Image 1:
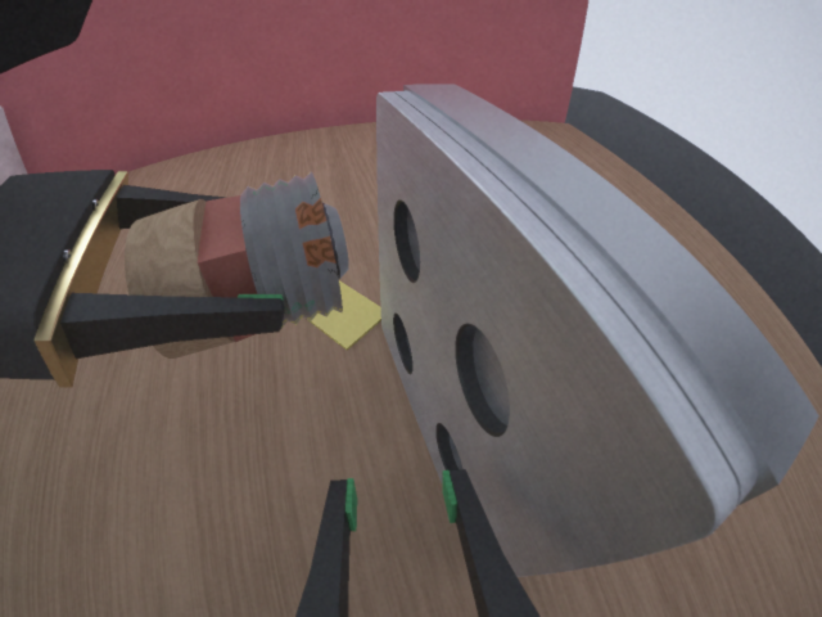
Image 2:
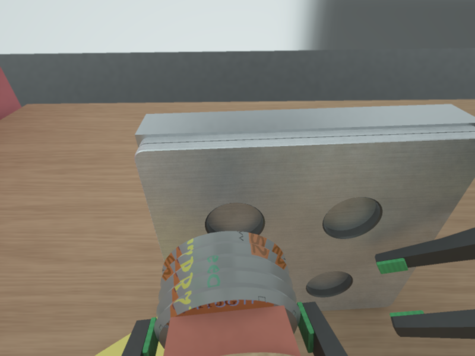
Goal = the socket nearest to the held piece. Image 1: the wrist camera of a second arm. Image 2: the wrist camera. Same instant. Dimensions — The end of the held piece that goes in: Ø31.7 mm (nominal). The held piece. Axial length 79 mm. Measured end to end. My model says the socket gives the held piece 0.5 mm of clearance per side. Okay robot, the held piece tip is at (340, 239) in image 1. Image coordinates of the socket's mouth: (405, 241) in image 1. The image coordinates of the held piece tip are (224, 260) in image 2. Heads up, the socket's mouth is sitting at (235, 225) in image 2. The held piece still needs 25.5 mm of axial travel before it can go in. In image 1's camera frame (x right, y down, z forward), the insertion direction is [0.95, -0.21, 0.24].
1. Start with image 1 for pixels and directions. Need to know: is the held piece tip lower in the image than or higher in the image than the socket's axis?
Higher

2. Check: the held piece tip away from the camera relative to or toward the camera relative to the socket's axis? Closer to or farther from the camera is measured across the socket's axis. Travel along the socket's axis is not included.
Away

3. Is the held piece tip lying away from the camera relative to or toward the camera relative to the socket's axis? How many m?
Away, 0.0034 m

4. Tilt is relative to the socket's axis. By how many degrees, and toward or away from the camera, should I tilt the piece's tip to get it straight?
2 degrees, toward the camera.

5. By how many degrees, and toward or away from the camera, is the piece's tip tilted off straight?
2 degrees, away from the camera.
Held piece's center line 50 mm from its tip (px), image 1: (221, 269)
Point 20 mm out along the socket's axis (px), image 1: (357, 250)
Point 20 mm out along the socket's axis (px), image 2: (236, 253)
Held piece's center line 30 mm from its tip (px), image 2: (228, 323)
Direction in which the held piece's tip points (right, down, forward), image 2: [-0.10, -0.60, 0.79]
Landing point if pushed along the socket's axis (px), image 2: (223, 222)
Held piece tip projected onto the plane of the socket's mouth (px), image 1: (401, 228)

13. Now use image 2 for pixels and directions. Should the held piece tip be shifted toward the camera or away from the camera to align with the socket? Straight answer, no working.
Away
